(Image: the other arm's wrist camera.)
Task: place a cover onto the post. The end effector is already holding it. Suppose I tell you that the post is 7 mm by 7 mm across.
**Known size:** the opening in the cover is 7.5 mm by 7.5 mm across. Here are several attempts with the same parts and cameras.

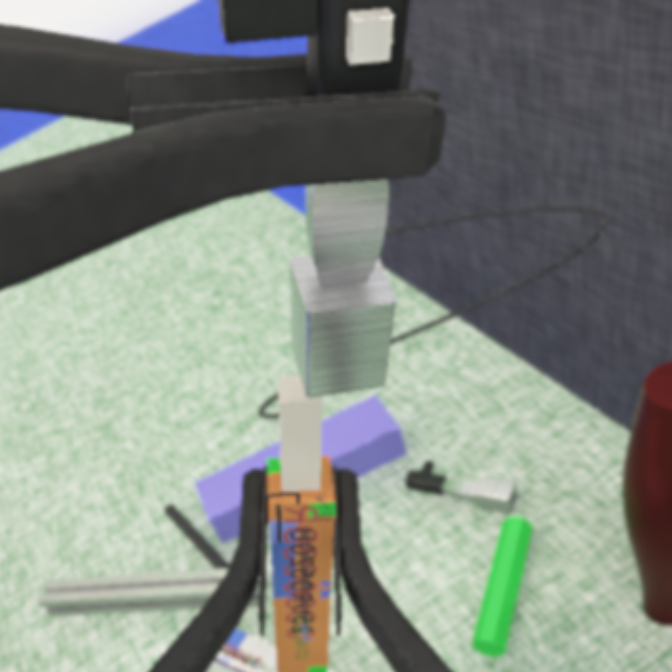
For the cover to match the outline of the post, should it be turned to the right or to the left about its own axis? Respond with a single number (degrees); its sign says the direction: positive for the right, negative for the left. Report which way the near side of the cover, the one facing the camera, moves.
-9
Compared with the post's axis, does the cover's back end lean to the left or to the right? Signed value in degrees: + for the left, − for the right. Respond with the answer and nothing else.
0
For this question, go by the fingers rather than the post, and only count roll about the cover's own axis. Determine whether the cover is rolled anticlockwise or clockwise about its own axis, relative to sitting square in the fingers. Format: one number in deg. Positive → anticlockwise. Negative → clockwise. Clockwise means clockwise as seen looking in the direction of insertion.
0
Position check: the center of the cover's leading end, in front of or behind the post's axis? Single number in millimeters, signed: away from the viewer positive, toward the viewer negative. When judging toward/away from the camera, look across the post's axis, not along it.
-2.1

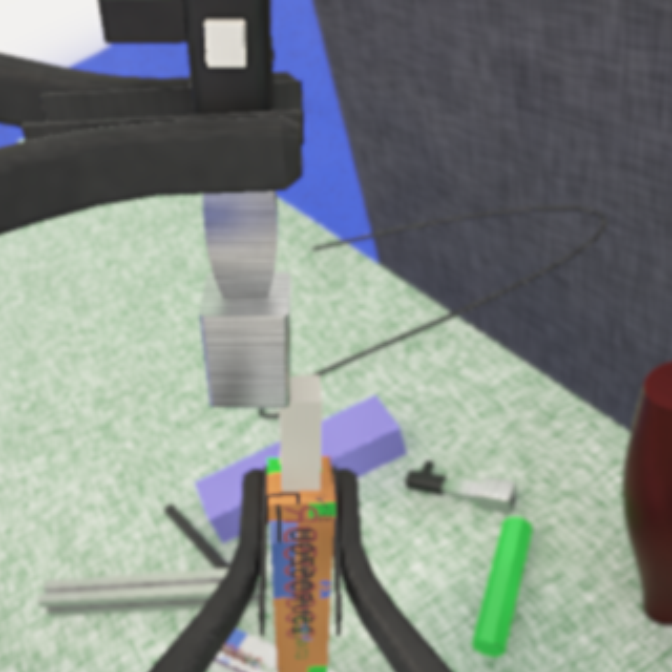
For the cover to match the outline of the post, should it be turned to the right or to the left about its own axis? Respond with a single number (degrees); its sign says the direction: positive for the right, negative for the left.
4
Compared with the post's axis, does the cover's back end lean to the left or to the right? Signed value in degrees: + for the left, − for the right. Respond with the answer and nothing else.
0
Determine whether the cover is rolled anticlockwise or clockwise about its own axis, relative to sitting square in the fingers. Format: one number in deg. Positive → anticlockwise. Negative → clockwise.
0
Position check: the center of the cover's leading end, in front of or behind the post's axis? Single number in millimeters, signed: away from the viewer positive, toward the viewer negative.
-1.8

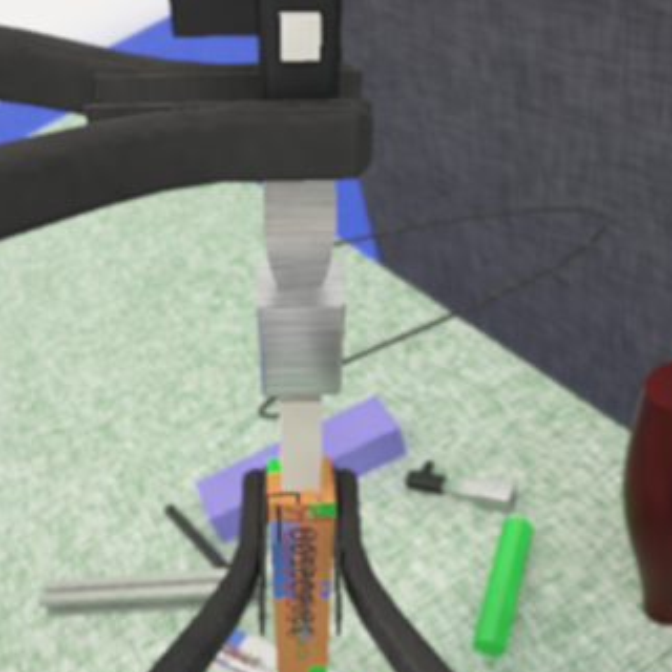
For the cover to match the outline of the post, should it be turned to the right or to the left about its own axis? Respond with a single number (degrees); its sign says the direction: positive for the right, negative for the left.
0
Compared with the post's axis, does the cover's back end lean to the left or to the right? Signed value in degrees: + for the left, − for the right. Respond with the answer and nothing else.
0
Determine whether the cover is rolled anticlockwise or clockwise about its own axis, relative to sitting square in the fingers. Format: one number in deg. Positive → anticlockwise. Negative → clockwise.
0
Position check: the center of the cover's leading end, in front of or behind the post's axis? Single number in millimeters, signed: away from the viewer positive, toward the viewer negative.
0.0

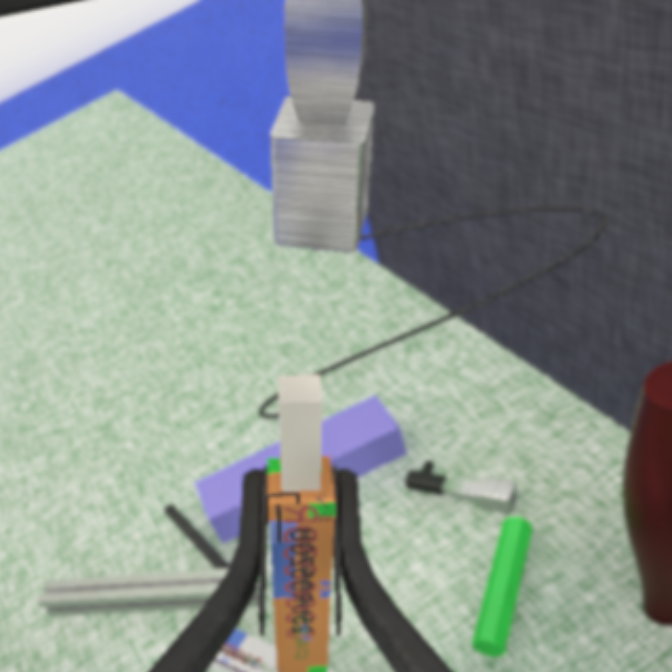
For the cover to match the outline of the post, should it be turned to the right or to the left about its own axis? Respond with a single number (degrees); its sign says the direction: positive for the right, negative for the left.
13
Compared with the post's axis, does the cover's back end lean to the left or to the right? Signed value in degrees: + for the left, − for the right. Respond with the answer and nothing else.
0
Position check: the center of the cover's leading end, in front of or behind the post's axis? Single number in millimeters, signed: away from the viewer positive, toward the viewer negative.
11.3

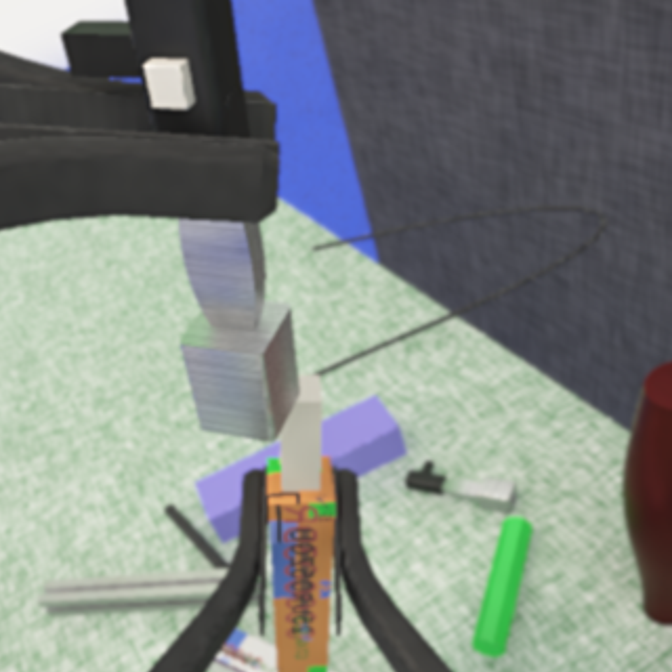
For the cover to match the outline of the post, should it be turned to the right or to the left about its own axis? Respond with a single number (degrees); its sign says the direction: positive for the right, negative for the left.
22
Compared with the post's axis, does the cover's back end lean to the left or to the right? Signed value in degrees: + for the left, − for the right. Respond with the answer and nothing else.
5
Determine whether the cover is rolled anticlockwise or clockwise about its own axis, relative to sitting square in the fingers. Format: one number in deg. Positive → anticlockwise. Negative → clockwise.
-22
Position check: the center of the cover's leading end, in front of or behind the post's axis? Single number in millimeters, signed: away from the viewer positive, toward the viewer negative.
-7.0
